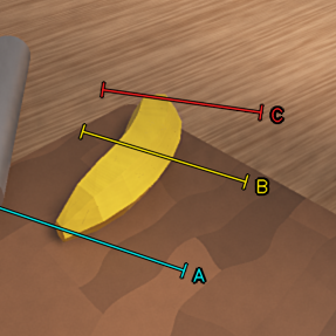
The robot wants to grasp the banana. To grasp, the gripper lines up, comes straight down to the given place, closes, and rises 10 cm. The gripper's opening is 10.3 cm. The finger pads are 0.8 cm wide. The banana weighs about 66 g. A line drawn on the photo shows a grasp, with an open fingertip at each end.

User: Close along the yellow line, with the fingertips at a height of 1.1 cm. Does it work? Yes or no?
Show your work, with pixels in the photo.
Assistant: Open fingertips: (82, 131) and (245, 181)
Way in: clear.
The fingers overlap it by 1.7 cm from their tips.
Width at the pads: 3.3 cm
Once gripped, the pads press on it about 5° from head-on.
Weight: about 66 g
Center of mass: (136, 153), 0.7 cm horizontally from the middle of where it's gripped
The pads can hold that.
Answer: Yes
